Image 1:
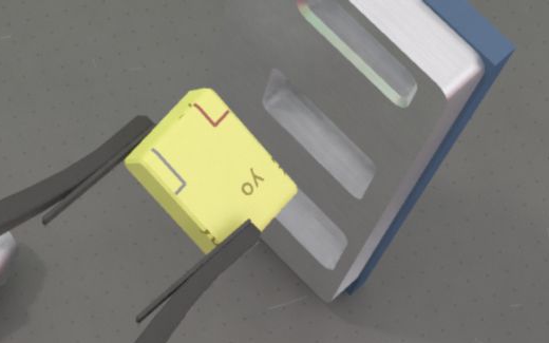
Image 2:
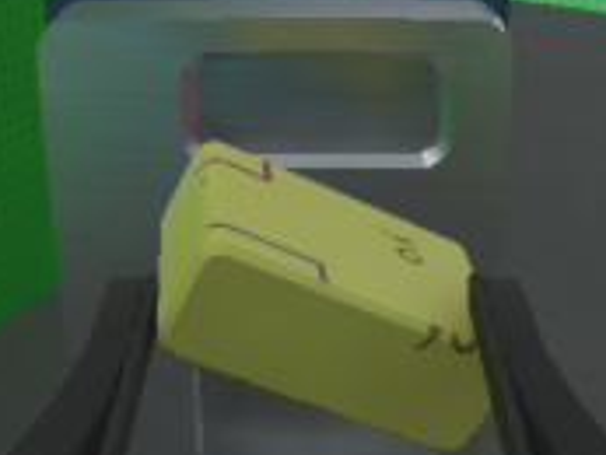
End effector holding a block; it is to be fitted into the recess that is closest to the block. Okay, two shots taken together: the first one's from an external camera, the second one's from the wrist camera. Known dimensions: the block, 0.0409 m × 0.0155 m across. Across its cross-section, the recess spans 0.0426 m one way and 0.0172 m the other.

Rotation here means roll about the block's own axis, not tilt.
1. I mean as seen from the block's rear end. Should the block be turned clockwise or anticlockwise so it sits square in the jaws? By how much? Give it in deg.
Anticlockwise, 27°
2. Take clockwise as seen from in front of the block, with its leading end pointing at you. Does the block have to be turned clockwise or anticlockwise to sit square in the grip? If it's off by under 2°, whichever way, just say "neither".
Clockwise
